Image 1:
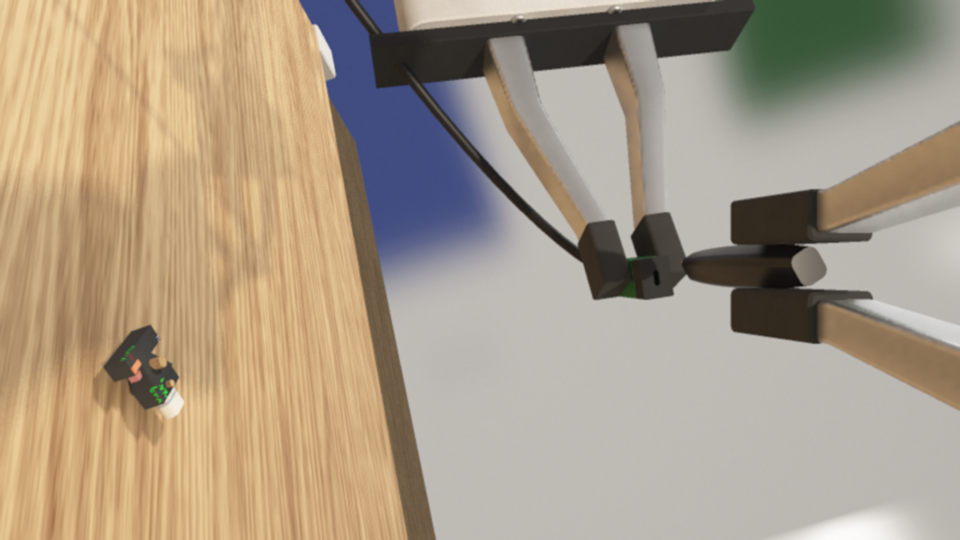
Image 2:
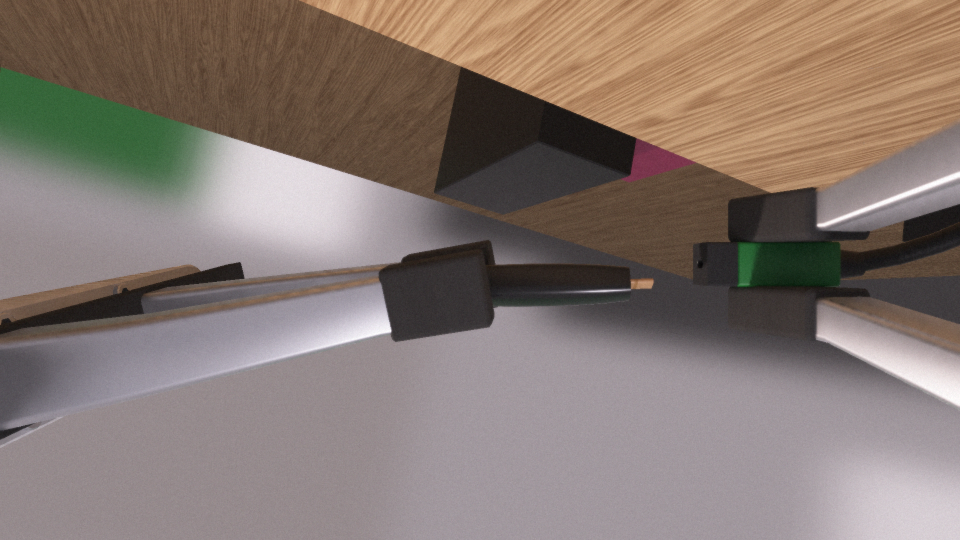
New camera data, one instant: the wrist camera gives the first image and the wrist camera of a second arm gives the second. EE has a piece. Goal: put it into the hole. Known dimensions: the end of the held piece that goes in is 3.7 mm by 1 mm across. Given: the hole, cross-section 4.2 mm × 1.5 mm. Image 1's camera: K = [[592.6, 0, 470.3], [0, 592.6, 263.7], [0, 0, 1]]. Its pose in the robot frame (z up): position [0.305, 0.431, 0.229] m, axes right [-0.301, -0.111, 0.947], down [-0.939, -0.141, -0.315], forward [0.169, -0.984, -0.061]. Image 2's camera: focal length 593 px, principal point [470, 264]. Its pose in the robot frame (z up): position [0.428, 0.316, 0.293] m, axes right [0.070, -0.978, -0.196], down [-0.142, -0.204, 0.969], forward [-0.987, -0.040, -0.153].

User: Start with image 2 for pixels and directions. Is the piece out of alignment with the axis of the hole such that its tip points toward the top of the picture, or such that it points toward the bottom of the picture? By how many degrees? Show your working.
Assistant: Tip at [652, 283]
30 mm back along its center line: [501, 285]
If it were straight, that would be at [501, 283]
The difference has a component of 2.7 px toward the bottom of the picture
At about 4.87 px/mm, that's 2.7 / 4.87 = 0.6 mm
Its rear end leans asin(0.6 / 30) = 1° that way, so its tip points toward the top of the picture
Final answer: up, 1°
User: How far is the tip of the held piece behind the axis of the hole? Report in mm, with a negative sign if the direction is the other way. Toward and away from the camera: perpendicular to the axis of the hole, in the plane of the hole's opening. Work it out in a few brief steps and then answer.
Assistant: Image 2: tip at [652, 283], hole at [699, 264]
Image 1: tip at [685, 266], hole at [656, 277]
Let g be the gap along the axis, d the offset away from image 2's camera, and s the offset downward in image 2
s ≈ 3.9 mm
In image 2 it looks 8.8 mm out along the axis: 0.97 g + 0.24 d = 8.8
In image 1 it looks -3.1 mm across the axis (down is positive): 0.98 d - 0.19 s = -3.1
Solving: g = 9.7 mm, d = -2.4 mm
Final answer: -2.4
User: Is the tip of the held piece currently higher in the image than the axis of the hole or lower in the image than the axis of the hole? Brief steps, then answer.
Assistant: Tip at [652, 283], hole at [699, 264]
Gap along the axis ≈ 9.7 mm
Pushed straight in, it lands at [703, 283]
Its miss has a component of 19.7 px toward the bottom of the picture
Scale that way ≈ 5.03 px/mm
Offset = 19.7 / 5.03 = 3.9 mm
Final answer: lower
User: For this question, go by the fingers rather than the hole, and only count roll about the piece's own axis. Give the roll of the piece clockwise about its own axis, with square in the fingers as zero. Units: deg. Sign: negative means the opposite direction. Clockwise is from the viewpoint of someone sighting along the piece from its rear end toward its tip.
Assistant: -32
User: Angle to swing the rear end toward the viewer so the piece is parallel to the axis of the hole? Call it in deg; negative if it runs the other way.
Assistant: 0
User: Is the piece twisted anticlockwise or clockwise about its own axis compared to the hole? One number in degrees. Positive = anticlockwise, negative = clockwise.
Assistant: +24
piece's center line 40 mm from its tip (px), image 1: [790, 266]
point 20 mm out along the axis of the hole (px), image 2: [598, 264]
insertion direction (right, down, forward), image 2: [0.99, 0.00, -0.13]
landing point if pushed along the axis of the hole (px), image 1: [668, 266]
